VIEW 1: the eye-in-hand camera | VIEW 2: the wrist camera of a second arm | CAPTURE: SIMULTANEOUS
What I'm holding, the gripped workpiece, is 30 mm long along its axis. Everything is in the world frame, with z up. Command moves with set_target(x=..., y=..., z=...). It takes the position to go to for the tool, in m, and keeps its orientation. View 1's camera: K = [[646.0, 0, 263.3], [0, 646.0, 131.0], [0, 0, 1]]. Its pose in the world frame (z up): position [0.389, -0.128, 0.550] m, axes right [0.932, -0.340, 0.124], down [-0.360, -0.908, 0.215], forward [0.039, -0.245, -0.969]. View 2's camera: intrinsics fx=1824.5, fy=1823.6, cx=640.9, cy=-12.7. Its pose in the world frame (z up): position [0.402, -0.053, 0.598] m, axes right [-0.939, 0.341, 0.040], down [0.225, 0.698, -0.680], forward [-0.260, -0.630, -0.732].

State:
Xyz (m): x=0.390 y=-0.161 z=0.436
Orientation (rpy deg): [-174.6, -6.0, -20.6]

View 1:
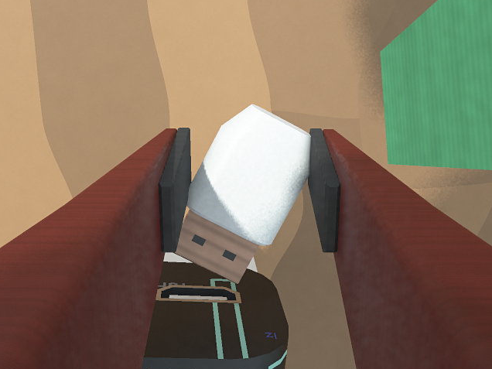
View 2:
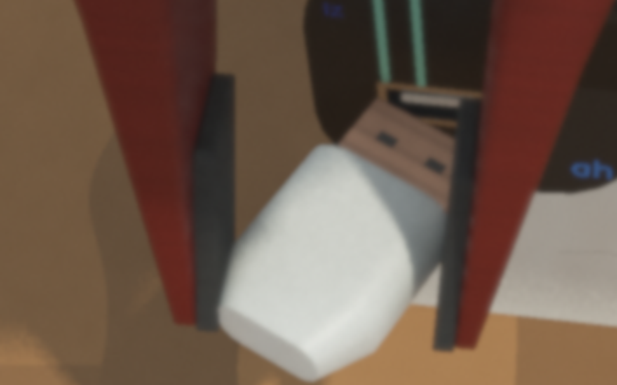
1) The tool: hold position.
set_target(x=0.390, y=-0.161, z=0.436)
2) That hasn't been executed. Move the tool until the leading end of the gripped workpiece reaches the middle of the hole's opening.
set_target(x=0.386, y=-0.169, z=0.431)
